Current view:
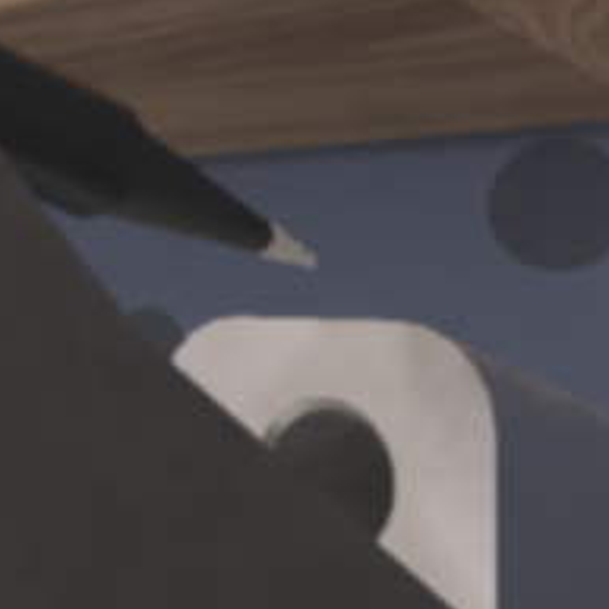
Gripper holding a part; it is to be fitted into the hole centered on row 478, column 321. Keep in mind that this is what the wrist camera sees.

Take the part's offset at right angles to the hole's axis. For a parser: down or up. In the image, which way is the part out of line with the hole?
up
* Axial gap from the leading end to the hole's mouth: 0.6 cm
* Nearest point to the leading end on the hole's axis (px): (257, 450)
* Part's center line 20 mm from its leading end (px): (96, 158)
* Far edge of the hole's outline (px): (266, 447)
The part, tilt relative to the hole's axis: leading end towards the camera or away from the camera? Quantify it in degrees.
0°
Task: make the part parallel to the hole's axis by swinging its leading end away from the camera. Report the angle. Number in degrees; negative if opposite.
0
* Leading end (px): (310, 261)
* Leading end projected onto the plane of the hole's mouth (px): (372, 290)
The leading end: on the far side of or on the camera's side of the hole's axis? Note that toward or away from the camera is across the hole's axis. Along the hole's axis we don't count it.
Far side
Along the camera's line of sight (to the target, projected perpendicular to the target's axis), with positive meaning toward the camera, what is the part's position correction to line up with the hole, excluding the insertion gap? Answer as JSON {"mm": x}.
{"mm": 1}
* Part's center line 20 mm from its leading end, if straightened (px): (96, 158)
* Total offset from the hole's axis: 1.4 cm
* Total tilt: 0°
